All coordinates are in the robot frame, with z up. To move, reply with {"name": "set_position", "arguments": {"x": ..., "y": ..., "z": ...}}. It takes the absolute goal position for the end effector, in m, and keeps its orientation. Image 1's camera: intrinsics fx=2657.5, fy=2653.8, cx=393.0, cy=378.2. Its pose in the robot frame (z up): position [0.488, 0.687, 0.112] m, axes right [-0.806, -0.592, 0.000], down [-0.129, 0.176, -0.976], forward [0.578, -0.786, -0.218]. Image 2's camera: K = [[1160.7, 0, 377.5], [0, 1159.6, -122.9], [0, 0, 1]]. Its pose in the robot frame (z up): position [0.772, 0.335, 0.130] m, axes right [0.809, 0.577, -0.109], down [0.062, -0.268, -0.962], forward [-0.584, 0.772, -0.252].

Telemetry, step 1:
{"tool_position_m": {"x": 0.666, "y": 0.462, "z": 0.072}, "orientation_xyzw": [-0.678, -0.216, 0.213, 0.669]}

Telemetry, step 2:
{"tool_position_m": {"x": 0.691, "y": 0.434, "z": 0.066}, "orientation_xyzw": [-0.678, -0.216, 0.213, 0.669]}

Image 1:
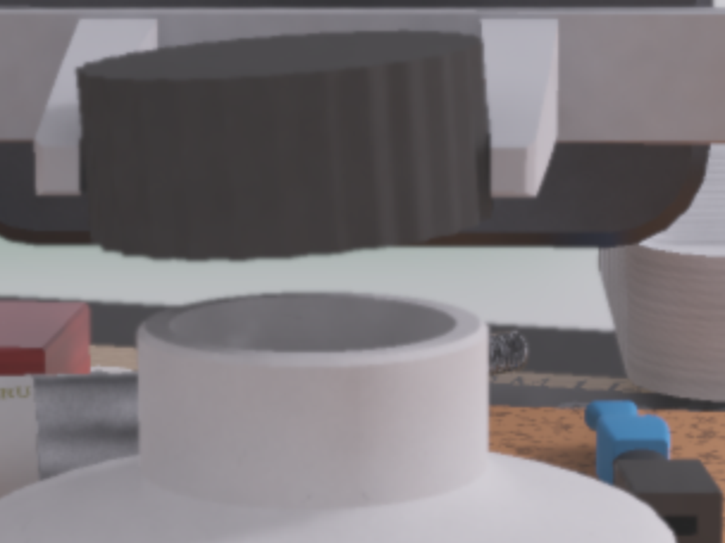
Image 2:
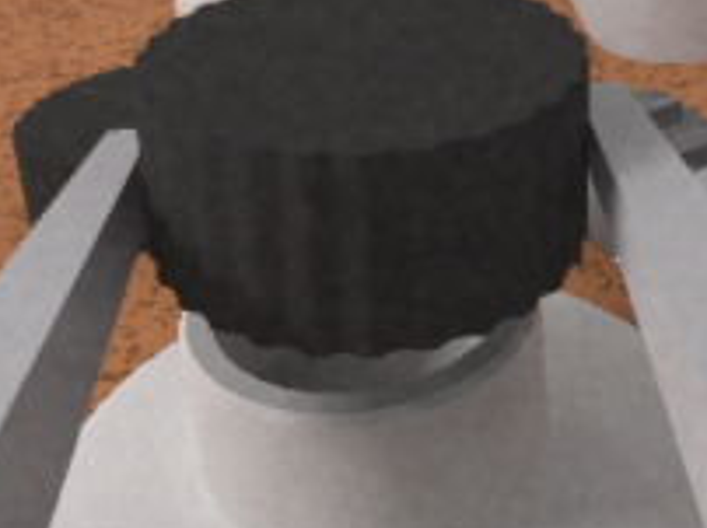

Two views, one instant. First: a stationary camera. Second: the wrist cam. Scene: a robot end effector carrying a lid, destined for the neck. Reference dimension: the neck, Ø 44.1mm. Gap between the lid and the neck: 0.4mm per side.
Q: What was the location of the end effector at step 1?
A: {"x": 0.666, "y": 0.462, "z": 0.072}
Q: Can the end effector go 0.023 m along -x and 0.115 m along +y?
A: {"name": "set_position", "arguments": {"x": 0.668, "y": 0.549, "z": 0.066}}
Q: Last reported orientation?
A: [-0.678, -0.216, 0.213, 0.669]
